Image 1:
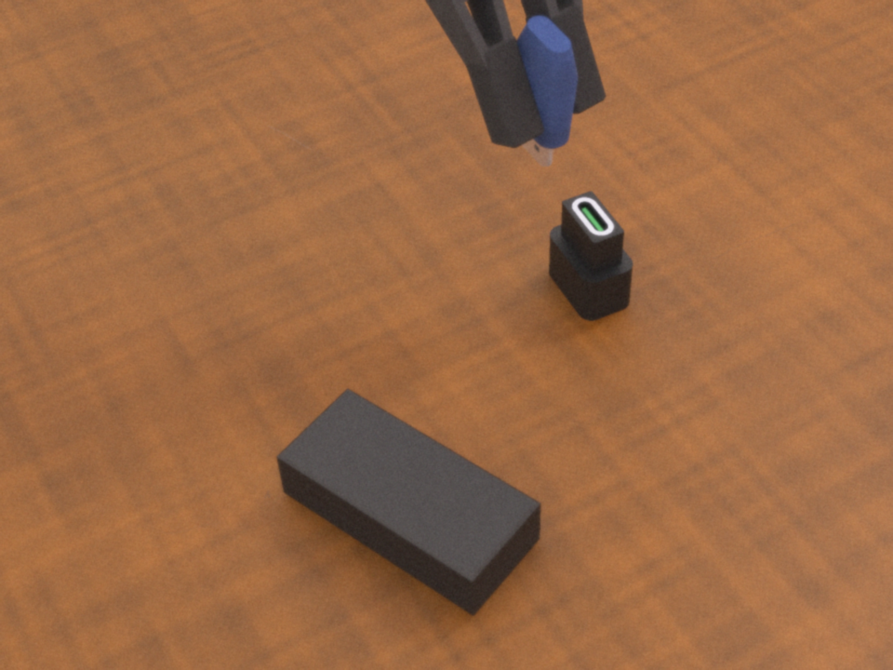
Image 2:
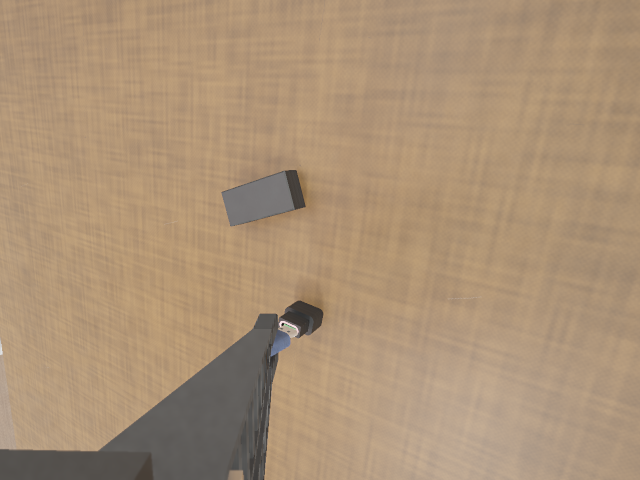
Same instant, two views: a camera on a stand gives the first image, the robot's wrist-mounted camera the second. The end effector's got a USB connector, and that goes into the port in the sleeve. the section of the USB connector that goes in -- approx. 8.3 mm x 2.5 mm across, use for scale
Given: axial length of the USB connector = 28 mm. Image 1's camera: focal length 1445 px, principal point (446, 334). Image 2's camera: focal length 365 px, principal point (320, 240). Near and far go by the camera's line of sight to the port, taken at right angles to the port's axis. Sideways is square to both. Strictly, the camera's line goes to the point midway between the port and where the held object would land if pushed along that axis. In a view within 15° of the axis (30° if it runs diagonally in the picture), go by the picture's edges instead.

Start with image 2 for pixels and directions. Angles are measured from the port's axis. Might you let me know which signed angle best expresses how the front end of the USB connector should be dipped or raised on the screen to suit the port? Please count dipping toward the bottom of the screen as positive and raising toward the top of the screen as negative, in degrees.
-6°

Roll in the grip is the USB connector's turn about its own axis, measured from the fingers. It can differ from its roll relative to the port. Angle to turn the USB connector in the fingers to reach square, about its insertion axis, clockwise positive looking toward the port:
-3°

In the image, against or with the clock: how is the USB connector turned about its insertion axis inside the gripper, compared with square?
with the clock

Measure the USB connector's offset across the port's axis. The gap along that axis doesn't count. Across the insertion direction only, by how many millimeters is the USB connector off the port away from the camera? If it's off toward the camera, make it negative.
-10.8 mm

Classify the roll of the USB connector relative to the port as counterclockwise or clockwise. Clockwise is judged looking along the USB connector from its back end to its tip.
counterclockwise

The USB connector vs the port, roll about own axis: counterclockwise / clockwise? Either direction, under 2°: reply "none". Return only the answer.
counterclockwise

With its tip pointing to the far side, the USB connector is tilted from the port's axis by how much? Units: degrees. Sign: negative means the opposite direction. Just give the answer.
-5

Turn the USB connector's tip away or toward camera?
away
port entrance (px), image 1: (592, 216)
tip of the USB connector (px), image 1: (535, 151)
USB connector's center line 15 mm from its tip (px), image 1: (542, 90)
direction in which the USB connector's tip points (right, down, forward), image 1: [-0.03, 0.57, 0.82]
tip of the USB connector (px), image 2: (290, 330)
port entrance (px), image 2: (288, 327)
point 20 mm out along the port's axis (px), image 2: (262, 346)
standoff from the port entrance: 0.0125 m
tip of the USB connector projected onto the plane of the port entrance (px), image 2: (305, 319)
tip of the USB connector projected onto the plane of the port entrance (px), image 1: (534, 204)
